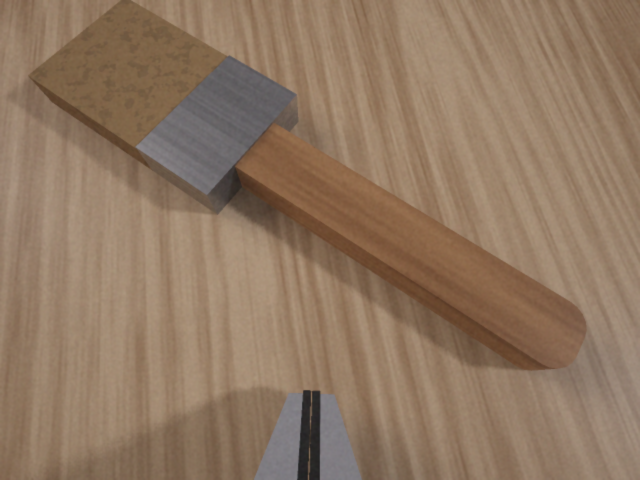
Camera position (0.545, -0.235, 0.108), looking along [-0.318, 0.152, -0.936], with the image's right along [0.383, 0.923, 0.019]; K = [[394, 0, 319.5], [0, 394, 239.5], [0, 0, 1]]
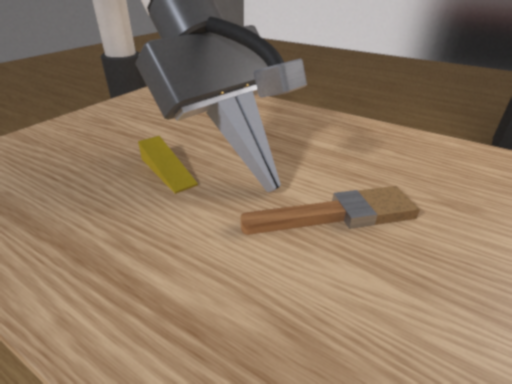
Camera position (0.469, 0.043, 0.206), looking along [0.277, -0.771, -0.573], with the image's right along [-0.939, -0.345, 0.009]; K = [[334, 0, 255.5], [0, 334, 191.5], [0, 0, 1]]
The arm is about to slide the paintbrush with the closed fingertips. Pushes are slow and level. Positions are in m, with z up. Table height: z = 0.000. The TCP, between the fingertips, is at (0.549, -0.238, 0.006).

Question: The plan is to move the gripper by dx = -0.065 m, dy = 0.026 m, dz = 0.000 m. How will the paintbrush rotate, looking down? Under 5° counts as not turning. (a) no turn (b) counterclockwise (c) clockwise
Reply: b
